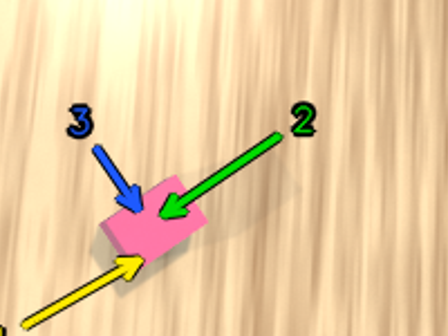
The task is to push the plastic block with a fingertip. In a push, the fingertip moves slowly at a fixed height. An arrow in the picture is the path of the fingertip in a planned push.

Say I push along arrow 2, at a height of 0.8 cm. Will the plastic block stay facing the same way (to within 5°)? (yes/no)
yes
